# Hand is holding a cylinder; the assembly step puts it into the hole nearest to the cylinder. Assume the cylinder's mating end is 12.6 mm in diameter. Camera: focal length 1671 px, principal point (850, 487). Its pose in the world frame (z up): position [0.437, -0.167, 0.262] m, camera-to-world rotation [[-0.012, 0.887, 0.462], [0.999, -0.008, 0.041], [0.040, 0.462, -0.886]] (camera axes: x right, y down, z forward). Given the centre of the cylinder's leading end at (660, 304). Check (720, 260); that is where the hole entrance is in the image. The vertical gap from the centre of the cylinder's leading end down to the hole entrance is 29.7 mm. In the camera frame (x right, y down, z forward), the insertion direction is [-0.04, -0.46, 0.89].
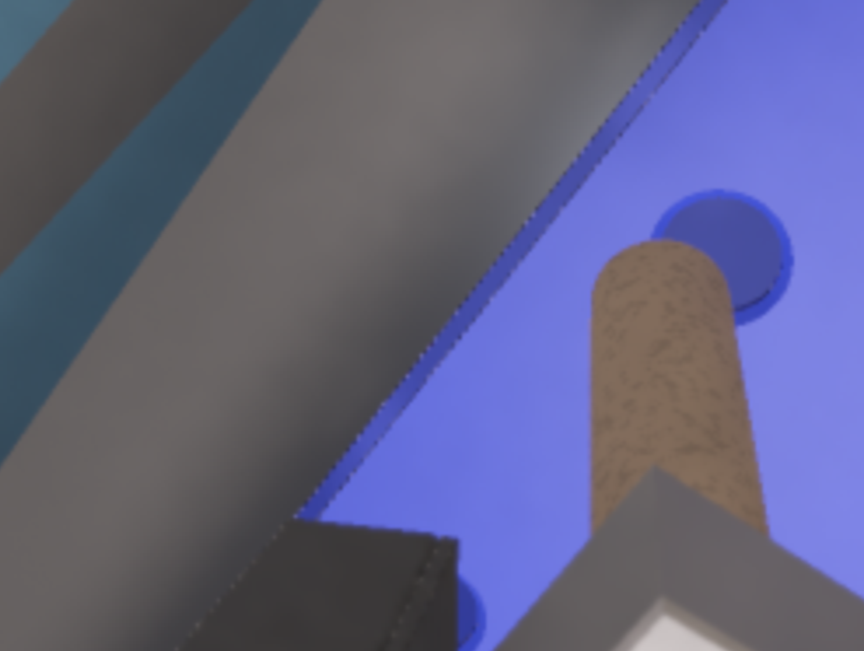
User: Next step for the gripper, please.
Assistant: Tilt the cylinder's rear end 5.6 degrees left and 2.3 degrees towards the camera, pivoting on its leading end. Shift the cylinder 5 mm right and 6 mm away from the camera. Then slide it straight in.
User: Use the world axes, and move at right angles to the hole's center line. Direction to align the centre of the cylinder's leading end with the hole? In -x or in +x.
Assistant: +x
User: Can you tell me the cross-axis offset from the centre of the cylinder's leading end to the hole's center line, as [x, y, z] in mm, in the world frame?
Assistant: [6.5, 4.3, 0.0]
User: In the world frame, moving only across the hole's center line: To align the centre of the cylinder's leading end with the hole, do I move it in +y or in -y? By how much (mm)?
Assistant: 4 mm +y
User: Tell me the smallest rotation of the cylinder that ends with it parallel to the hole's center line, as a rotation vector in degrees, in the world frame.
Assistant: [5, -3, 0]
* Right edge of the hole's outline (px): (781, 268)
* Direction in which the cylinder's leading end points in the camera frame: [-0.13, -0.51, 0.85]
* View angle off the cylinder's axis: 24.3 degrees
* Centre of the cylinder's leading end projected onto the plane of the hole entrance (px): (677, 201)
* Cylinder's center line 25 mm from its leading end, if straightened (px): (641, 423)
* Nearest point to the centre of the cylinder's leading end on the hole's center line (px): (711, 370)
